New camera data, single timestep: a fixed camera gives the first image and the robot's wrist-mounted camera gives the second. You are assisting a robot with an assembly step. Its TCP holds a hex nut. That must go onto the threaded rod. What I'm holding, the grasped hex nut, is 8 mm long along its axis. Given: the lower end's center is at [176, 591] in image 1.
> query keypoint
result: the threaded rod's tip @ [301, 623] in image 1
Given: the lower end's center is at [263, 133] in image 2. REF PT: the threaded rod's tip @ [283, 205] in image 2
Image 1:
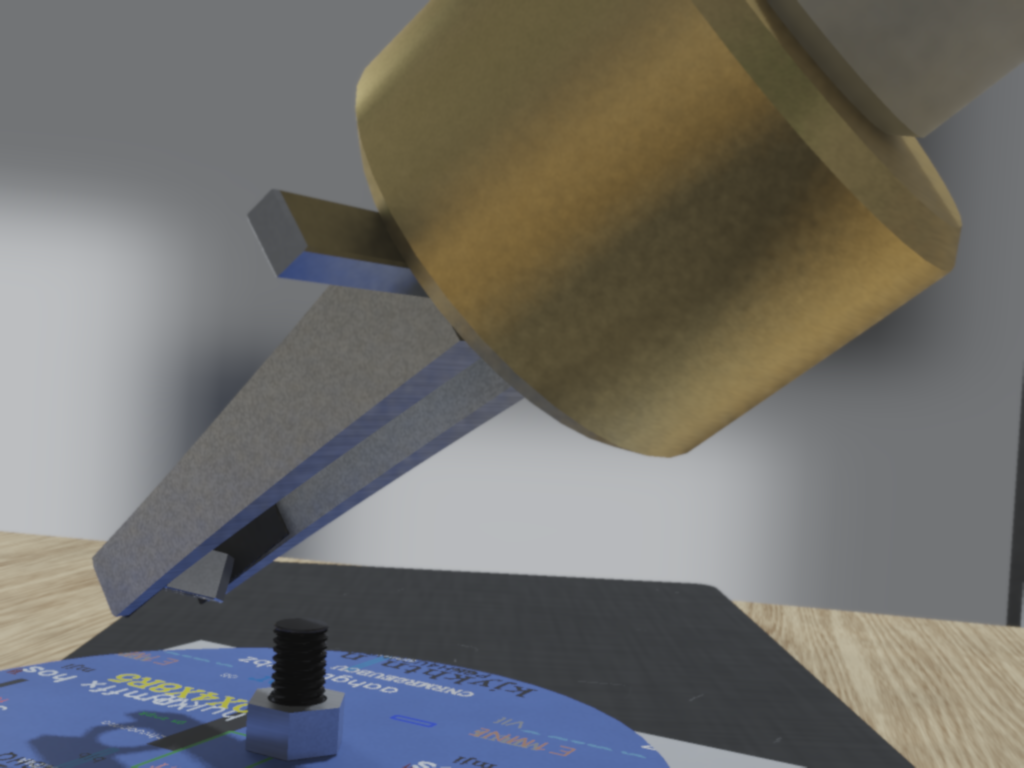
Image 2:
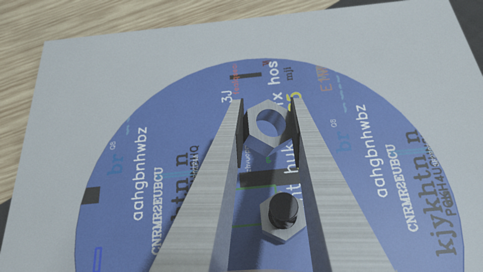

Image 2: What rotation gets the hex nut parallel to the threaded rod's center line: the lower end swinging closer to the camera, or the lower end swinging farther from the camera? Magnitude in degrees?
Farther, 2 degrees
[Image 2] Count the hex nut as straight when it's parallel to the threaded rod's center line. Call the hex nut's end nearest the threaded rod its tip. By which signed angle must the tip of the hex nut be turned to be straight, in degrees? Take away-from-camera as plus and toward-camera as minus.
+2°
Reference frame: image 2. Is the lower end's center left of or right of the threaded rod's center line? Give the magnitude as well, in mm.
Left, 7.5 mm
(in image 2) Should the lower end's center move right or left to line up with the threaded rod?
Right
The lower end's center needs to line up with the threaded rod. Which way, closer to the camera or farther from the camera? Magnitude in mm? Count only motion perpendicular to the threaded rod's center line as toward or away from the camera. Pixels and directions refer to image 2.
Closer, 25.3 mm
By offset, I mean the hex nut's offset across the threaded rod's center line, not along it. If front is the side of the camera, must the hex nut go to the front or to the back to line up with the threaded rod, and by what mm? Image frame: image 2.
To the front, 25.3 mm.
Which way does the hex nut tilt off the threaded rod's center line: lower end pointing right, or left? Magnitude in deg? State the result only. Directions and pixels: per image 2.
Left, 18 degrees
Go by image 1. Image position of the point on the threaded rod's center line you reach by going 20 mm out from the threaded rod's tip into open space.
[307, 512]
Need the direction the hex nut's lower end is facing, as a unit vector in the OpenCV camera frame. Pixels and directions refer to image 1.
[-0.22, 0.94, -0.25]
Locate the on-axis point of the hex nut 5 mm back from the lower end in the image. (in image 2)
[267, 127]
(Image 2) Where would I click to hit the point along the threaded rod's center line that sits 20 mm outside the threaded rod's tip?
[286, 188]
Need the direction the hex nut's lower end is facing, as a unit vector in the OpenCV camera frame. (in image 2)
[-0.24, 0.42, 0.87]
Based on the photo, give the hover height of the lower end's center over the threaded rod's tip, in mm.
2.6 mm
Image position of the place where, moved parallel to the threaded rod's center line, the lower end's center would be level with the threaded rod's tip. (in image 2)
[263, 136]
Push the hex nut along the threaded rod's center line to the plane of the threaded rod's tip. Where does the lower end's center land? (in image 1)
[176, 605]
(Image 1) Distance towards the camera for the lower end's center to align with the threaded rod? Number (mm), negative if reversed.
13.8
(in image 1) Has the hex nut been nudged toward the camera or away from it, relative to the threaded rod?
Away from it
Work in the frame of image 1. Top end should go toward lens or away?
toward
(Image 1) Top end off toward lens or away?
away
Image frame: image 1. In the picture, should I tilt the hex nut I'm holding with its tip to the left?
No
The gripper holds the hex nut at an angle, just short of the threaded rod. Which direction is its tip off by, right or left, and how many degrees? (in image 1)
Left, 12 degrees
